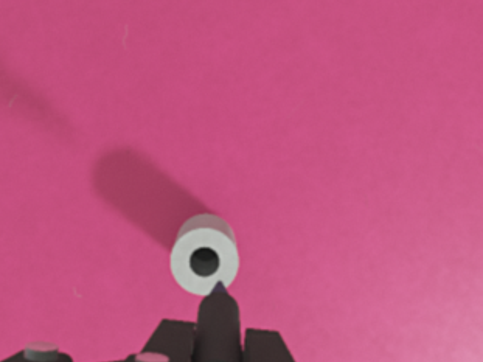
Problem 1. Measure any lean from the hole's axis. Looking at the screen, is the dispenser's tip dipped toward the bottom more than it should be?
No
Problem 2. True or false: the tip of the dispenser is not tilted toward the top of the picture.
False
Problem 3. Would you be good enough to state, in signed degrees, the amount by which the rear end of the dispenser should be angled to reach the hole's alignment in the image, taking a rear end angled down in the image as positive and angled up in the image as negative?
-2°
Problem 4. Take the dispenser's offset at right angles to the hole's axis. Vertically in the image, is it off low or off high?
Low
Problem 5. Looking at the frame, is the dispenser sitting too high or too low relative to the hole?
Too low
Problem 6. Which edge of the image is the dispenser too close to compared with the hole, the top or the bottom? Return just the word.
bottom
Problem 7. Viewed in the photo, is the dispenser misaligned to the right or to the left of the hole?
Right
